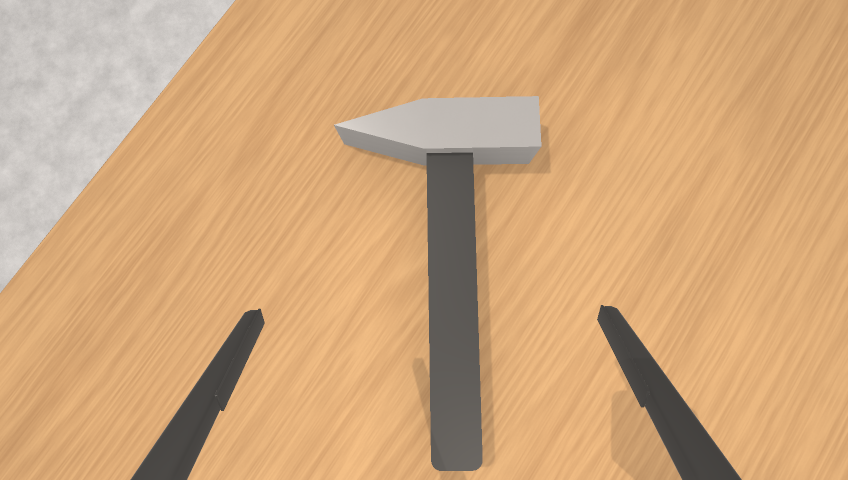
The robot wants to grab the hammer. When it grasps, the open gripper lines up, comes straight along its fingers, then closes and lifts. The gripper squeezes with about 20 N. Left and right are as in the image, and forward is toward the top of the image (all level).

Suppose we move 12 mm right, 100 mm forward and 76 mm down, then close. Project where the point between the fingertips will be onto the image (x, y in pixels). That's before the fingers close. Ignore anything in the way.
[453, 108]

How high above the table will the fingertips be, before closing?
31 mm

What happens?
The fingers miss it, and close on air.
